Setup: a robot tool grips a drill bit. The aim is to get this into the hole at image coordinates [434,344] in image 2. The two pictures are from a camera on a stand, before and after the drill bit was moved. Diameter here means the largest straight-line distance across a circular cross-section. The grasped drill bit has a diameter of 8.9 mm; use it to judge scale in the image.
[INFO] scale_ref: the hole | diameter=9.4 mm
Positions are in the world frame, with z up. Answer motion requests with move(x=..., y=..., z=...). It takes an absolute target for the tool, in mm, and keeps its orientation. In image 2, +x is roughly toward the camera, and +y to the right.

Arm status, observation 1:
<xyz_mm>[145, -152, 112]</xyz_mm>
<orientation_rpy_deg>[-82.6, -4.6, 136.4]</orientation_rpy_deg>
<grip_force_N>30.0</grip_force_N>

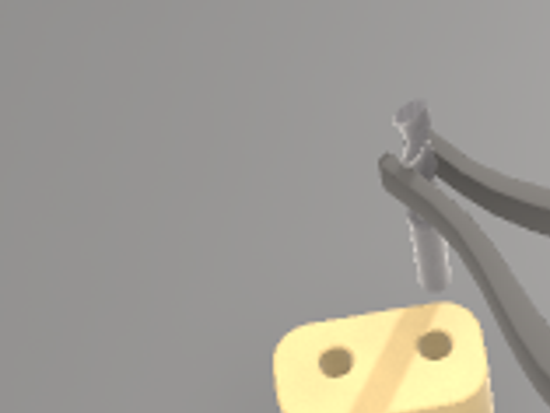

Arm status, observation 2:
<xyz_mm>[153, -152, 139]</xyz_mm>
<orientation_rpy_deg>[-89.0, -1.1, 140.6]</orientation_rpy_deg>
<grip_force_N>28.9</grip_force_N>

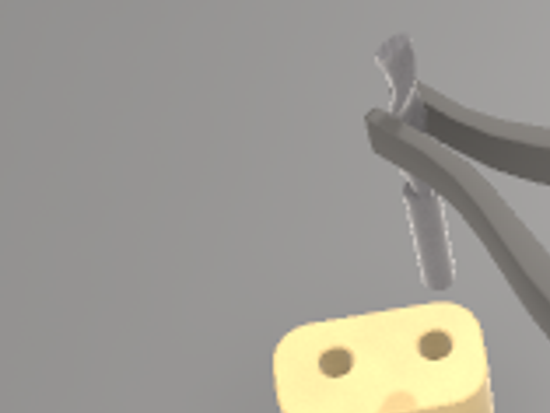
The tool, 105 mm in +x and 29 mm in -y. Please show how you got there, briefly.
Now at [153, -152, 139]
Move by [105, -29, 0]
x: 153 + 105 = 258
y: -152 - 29 = -181
z: 139 + 0 = 139
=> move(x=258, y=-181, z=139)
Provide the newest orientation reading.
[-89.0, -1.1, 140.6]
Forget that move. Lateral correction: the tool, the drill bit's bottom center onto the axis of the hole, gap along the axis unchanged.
move(x=157, y=-156, z=139)
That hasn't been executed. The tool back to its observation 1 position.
move(x=145, y=-152, z=112)
